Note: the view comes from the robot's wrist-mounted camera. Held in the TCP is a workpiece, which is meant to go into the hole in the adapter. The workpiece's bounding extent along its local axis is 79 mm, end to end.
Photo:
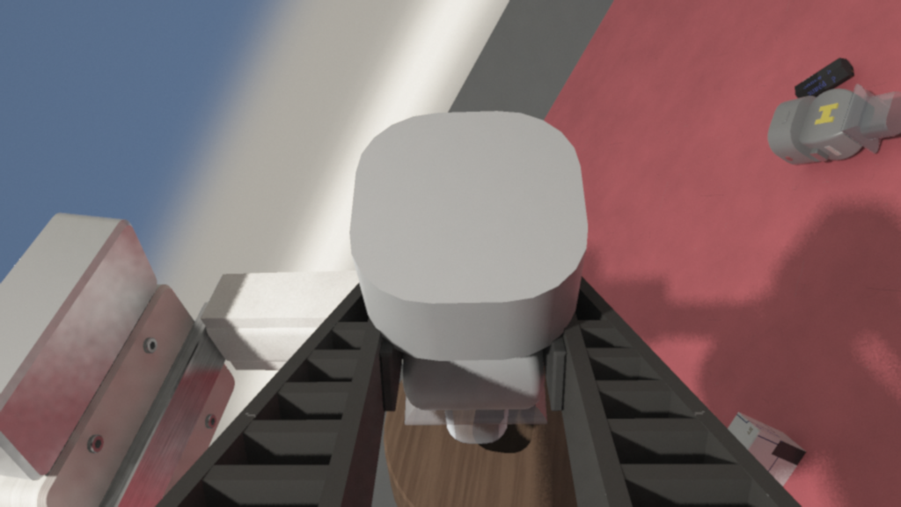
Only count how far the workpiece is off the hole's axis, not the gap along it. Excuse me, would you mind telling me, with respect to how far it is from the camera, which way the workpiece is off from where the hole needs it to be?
Too near the camera
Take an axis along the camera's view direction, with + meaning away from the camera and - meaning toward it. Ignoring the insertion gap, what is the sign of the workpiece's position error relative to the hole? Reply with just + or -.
-
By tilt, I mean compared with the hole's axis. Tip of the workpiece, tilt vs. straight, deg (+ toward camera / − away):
-9°
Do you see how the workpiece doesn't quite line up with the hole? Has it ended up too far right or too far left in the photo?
It's ended up too far left.
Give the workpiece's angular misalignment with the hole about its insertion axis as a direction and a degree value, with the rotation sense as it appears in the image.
anticlockwise 9 deg
